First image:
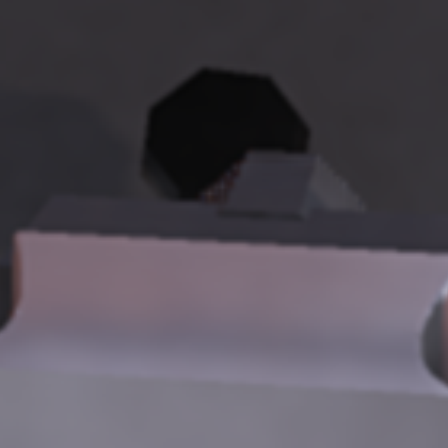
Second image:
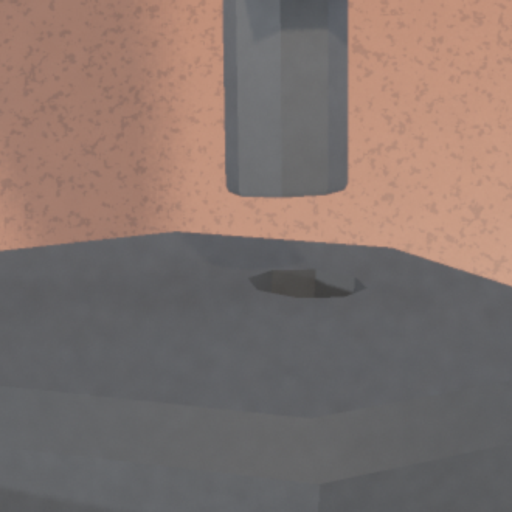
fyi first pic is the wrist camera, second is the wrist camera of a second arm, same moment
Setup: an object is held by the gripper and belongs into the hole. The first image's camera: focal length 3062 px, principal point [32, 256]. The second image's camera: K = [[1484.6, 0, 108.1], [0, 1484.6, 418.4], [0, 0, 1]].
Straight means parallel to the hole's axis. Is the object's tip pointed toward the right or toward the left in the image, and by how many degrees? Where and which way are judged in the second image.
Toward the right, 4°
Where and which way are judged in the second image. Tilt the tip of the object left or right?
Left
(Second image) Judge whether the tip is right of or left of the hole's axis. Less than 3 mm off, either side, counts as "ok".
ok
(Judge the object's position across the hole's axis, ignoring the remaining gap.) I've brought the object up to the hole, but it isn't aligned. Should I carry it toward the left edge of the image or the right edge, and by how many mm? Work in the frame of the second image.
The right edge, 2 mm
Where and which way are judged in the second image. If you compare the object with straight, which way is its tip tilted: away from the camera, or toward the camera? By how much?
Toward the camera, 4 degrees
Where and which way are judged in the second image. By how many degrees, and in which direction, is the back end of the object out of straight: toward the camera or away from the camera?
4°, away from the camera
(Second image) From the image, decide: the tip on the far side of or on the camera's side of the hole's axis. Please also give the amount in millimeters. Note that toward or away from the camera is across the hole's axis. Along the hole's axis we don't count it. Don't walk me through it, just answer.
Camera's side, 3 mm
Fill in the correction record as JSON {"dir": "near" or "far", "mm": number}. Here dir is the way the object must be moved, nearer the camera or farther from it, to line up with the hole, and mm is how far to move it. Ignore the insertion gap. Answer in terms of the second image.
{"dir": "far", "mm": 3}
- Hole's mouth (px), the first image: [225, 152]
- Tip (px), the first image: [280, 232]
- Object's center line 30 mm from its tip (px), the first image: [227, 390]
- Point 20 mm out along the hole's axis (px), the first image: [234, 214]
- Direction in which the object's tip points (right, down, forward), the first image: [0.14, -0.18, 0.97]
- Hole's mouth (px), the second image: [307, 283]
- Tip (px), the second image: [286, 191]
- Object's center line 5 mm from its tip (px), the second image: [285, 109]
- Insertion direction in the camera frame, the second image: [-0.01, 0.94, 0.34]
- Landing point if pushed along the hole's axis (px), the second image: [280, 293]
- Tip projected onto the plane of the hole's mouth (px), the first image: [275, 211]
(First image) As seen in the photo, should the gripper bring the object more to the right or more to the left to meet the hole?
It should bring it more to the left.
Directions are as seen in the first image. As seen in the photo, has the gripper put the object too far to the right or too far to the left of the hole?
It has put it too far to the right.
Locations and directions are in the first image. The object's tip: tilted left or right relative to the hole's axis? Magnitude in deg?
Right, 5°
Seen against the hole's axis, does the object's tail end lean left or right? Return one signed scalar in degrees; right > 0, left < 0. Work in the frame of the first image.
-5
